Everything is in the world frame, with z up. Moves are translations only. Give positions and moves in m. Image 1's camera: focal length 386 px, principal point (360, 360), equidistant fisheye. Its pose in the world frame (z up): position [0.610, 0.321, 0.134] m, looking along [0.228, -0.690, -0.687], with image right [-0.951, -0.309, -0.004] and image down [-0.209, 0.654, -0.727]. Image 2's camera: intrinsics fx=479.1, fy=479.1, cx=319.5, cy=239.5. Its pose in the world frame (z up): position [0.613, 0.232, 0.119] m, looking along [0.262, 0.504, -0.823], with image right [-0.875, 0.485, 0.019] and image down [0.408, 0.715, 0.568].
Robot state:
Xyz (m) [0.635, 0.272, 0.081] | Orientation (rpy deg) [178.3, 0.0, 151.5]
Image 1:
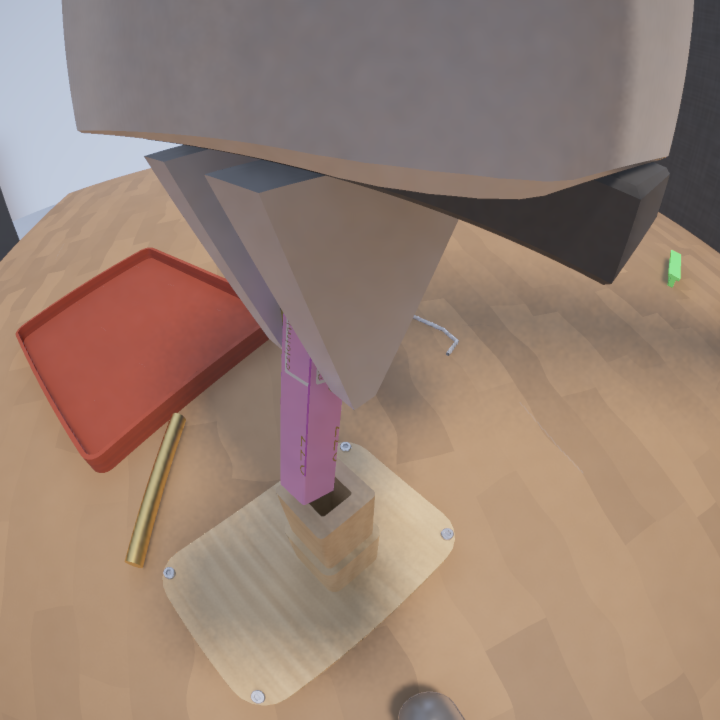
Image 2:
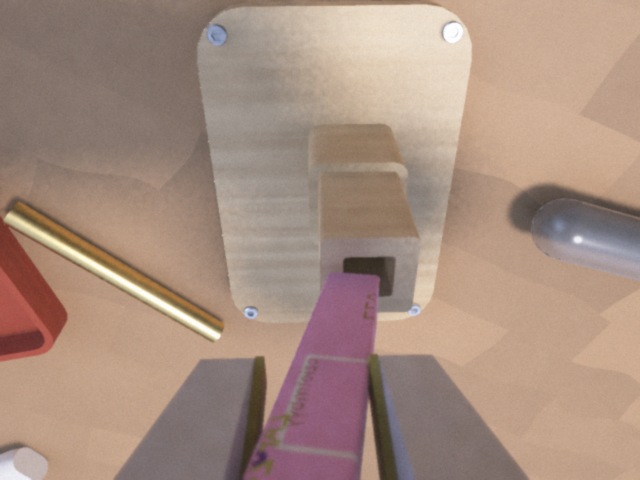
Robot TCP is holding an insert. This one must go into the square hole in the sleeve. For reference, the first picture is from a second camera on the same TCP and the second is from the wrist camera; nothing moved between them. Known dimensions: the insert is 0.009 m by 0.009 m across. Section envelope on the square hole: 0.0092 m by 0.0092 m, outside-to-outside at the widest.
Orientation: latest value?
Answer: [178.3, 0.0, 151.5]
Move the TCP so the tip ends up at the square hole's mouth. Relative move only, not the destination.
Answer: [-0.004, -0.001, -0.002]
